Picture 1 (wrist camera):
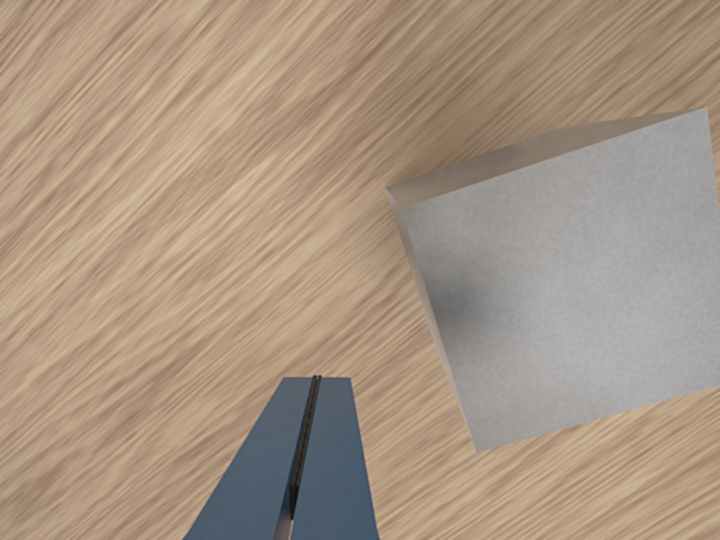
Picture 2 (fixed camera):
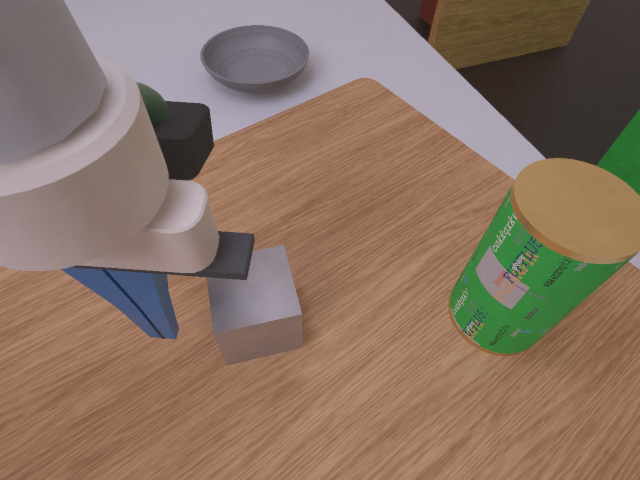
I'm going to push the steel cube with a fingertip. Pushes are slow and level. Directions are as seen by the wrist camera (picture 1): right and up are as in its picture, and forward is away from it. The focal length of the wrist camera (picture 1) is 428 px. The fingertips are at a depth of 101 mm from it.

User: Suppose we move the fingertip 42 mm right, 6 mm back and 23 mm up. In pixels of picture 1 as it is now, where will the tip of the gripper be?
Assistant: [506, 291]

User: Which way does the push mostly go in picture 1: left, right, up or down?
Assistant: right

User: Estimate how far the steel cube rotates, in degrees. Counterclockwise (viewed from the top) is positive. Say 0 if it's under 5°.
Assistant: 0

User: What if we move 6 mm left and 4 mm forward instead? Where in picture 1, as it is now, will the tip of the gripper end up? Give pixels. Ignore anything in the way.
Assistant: [295, 383]
